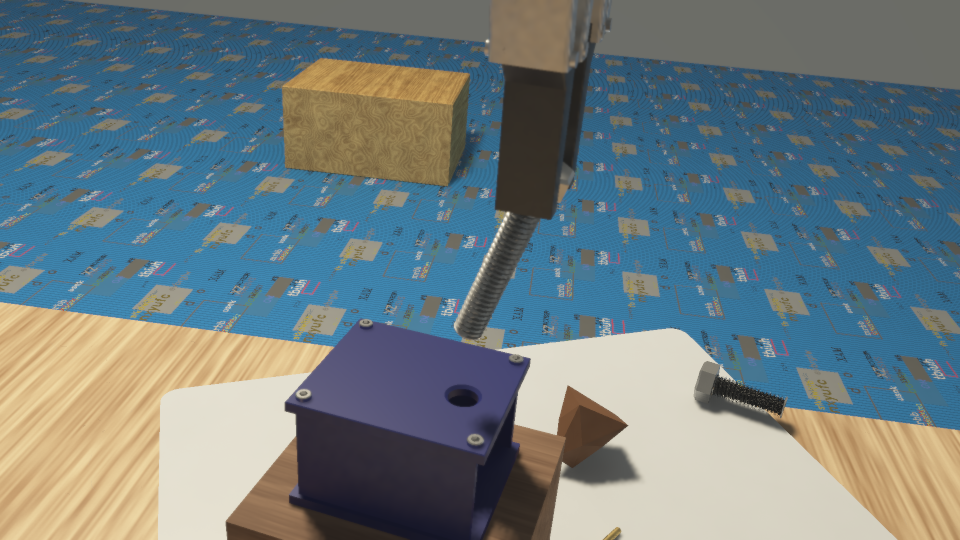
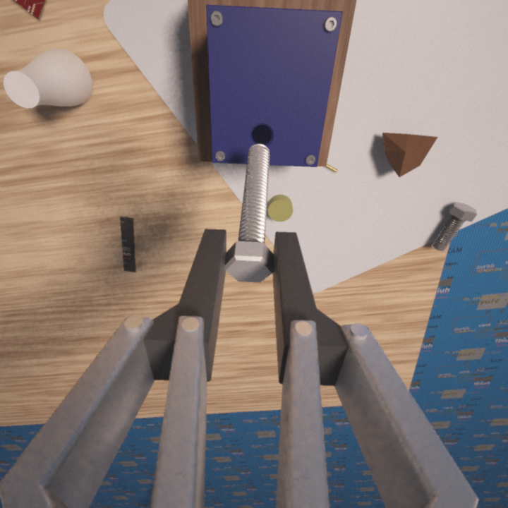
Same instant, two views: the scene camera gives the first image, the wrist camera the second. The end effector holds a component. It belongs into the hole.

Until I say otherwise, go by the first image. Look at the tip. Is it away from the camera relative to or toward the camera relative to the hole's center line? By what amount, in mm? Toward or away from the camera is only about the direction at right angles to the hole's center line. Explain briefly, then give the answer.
The first image: tip at (467, 330), hole at (463, 395)
The second image: tip at (259, 152), hole at (261, 135)
Let g be the gap along the axis, d the offset away from the first image's camera, and s the offset to the right in the first image
s ≈ -0.4 mm
In the first image it looks 24.9 mm out along the axis: 0.81 g + 0.59 d = 24.9
In the second image it looks -1.6 mm across the axis (right is positive): 0.98 d + 0.19 s = -1.6
Solving: g = 31.9 mm, d = -1.6 mm
=> 1.6 mm toward
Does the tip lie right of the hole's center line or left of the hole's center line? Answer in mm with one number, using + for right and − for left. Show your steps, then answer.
Tip at (467, 330), hole at (463, 395)
Gap along the axis ≈ 32.0 mm
Pushed straight in, it lands at (462, 397)
Its miss has a component of 1.0 px left
Scale that way ≈ 2.46 px/mm
Offset = 1.0 / 2.46 = 0.4 mm
=> -0.4
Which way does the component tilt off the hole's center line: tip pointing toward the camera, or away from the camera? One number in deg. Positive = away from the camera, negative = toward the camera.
+7
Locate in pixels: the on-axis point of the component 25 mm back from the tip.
(491, 282)
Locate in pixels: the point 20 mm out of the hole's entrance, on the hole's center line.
(466, 354)
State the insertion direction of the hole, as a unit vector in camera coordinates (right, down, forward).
[-0.07, 0.88, 0.47]
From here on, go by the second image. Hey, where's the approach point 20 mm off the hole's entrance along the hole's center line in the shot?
(261, 145)
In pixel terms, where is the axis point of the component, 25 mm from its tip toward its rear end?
(256, 183)
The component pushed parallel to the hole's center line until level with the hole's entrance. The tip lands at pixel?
(259, 135)
